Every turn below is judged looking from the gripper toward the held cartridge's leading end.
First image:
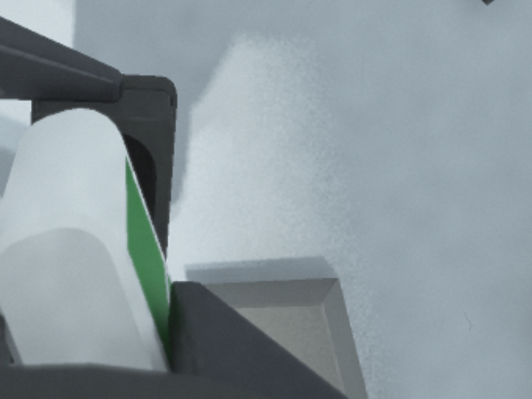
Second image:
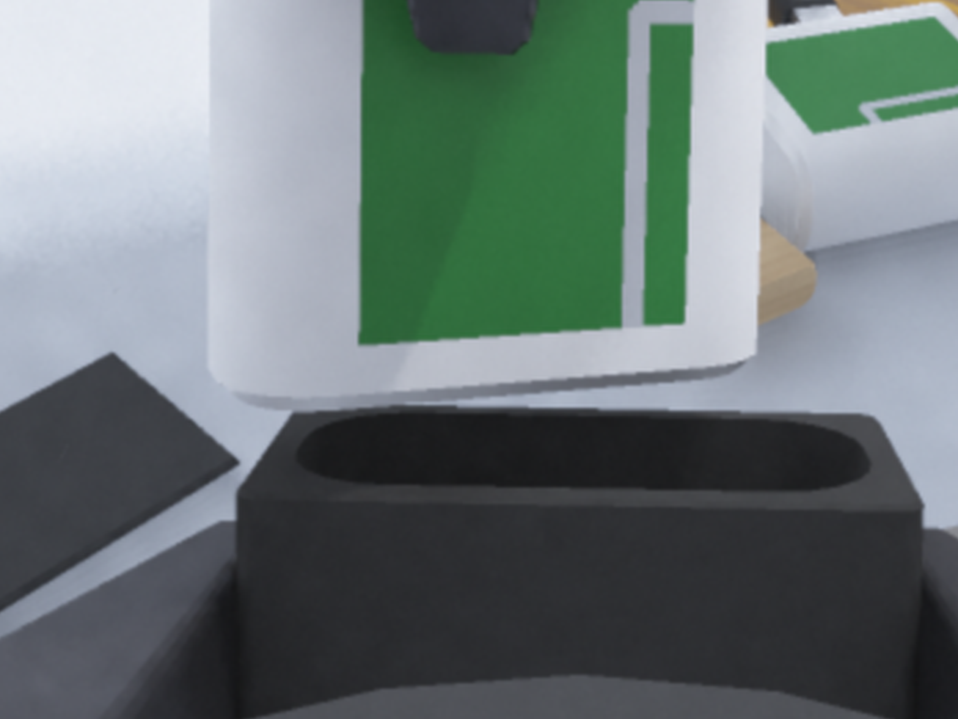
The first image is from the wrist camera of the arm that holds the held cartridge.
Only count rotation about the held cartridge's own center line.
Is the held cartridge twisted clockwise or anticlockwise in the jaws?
Anticlockwise
